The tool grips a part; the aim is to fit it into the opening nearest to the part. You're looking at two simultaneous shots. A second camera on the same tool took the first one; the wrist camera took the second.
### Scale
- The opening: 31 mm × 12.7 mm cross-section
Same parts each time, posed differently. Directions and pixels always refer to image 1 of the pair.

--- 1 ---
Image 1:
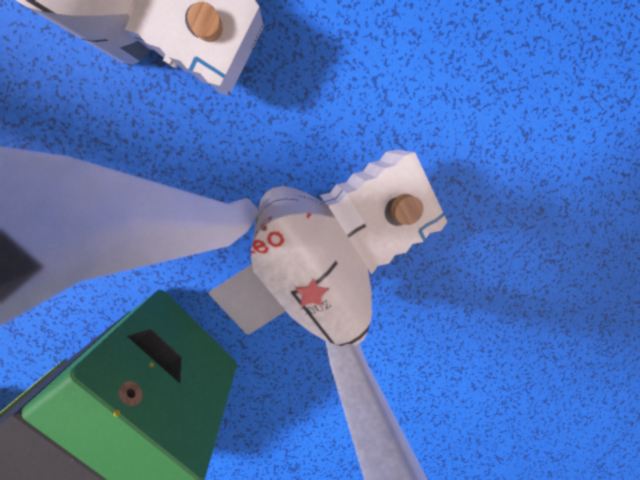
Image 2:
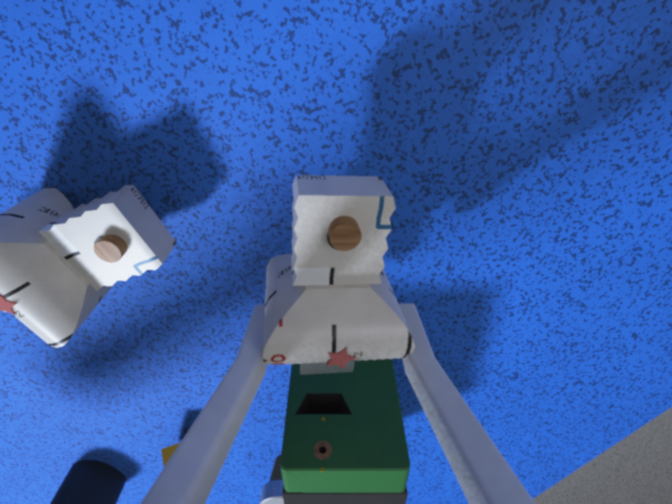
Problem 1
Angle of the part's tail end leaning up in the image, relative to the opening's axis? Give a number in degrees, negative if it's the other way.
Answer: -5
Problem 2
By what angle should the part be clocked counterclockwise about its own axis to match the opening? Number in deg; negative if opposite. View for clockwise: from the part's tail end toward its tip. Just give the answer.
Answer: -7
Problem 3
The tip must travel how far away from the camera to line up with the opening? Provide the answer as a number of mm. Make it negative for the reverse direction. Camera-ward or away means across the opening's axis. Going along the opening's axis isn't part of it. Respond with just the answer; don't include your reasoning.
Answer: +6.6
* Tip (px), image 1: [229, 308]

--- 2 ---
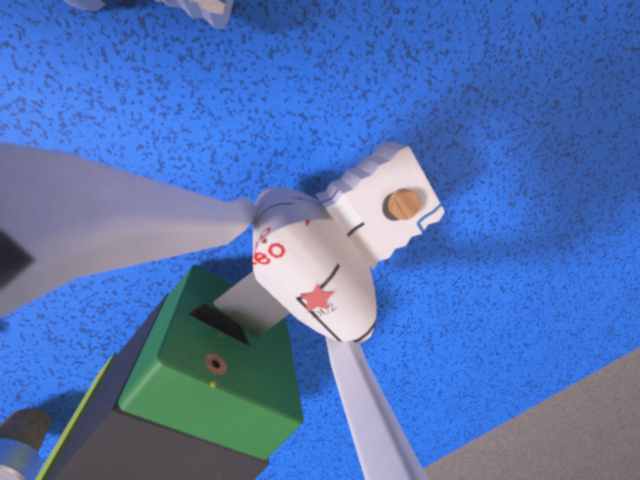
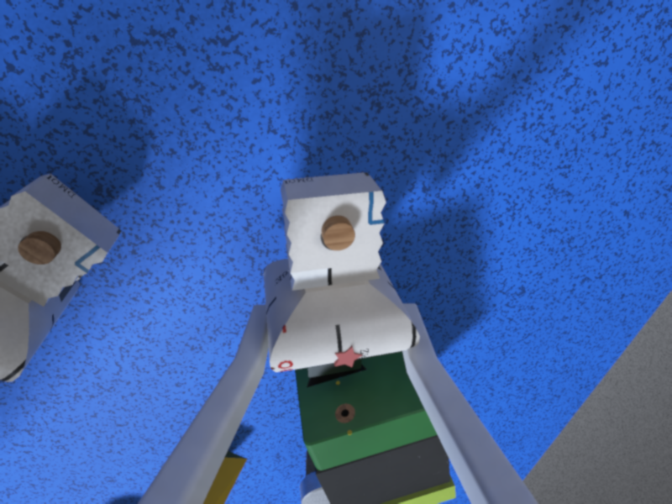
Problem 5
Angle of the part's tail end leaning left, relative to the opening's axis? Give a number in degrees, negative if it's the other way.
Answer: -11
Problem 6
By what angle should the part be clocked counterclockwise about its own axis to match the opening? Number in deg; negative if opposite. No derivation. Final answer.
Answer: -1
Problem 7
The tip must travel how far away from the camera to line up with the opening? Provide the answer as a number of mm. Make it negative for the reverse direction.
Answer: +6.2
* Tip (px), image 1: [235, 314]

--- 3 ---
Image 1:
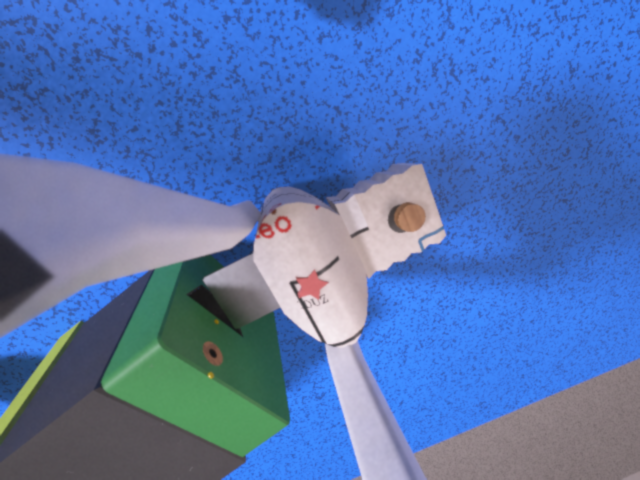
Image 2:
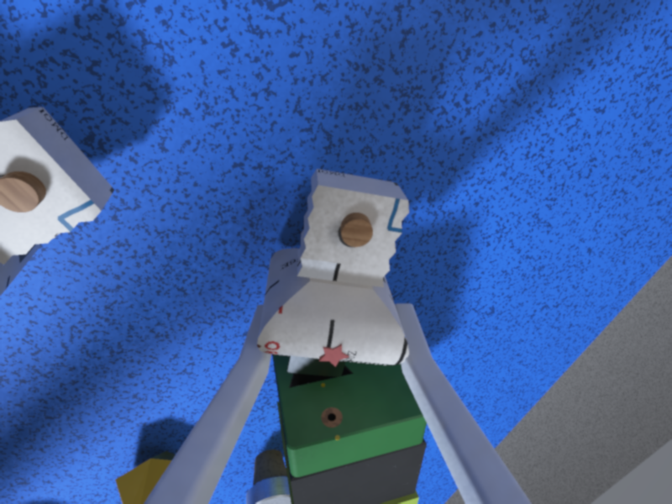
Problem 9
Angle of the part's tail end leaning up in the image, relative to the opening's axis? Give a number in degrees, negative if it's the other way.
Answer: -11
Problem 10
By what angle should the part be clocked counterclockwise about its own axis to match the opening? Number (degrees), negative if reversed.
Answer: +11
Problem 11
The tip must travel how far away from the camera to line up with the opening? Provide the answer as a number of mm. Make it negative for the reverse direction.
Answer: +2.8
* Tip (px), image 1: [221, 299]

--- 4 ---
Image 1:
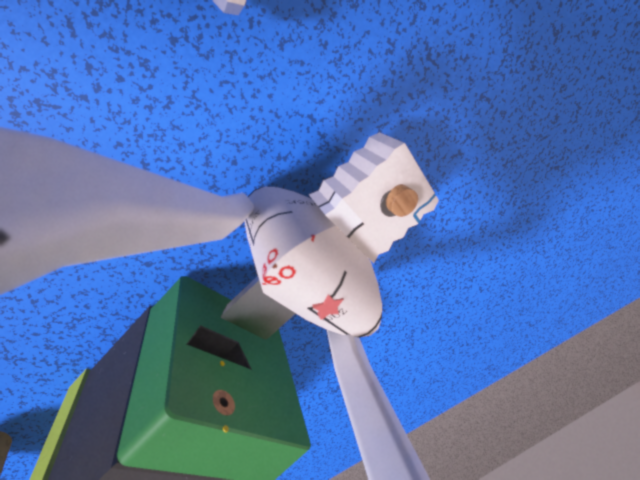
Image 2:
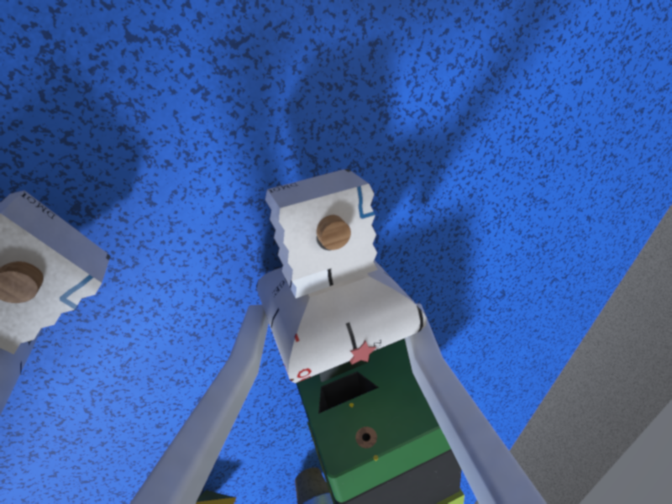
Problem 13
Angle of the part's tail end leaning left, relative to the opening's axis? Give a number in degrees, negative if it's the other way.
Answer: -2
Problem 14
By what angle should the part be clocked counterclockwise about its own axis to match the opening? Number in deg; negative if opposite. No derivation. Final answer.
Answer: -2
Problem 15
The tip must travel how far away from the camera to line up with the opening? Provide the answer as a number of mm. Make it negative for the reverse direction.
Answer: -5.8
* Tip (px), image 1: [242, 321]

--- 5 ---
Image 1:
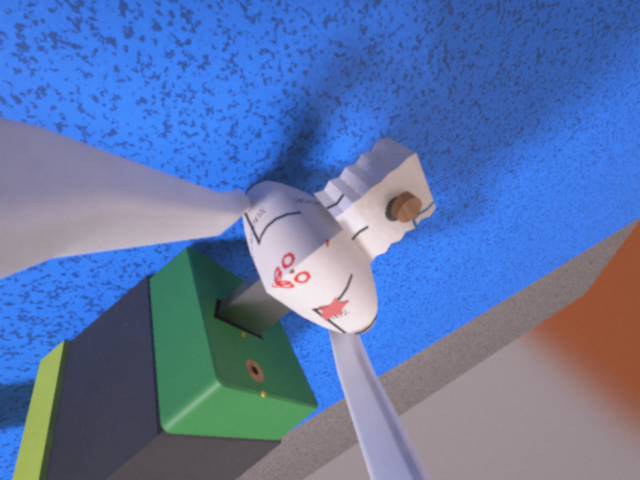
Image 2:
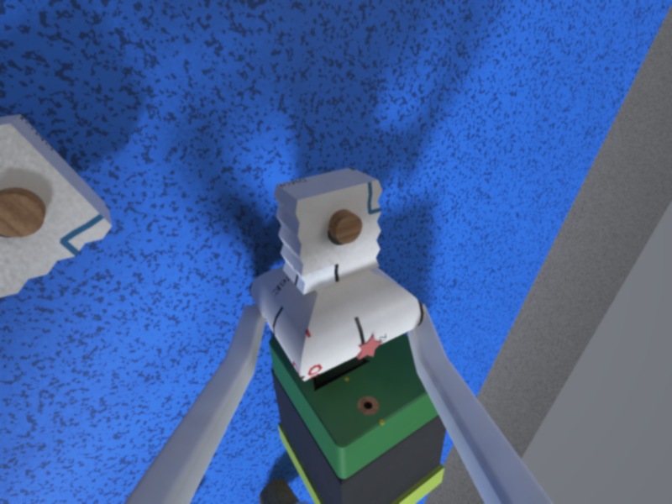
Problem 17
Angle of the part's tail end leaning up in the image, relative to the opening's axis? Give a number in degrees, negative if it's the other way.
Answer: -1
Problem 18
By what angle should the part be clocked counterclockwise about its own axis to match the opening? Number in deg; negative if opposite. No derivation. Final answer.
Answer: +2
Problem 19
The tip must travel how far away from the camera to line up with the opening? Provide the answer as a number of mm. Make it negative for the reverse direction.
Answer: +0.8
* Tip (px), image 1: [236, 317]

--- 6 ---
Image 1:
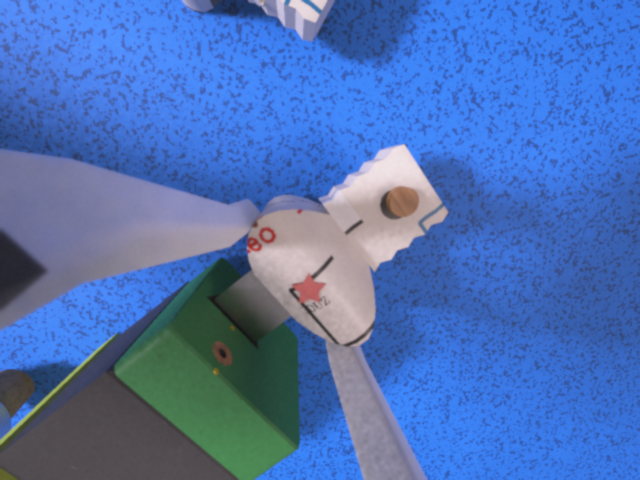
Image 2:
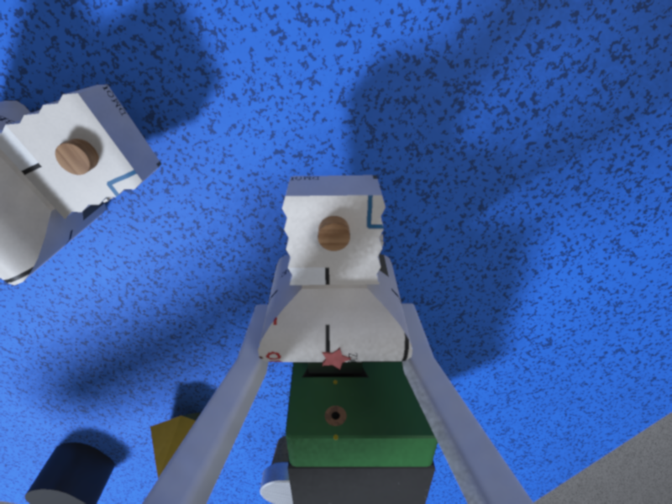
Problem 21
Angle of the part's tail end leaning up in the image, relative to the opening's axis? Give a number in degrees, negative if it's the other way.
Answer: 0
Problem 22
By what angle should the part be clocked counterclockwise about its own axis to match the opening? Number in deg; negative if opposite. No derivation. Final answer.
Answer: 0
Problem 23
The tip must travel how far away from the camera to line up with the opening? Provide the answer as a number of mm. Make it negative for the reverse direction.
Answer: 0.0
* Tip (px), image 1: [236, 316]
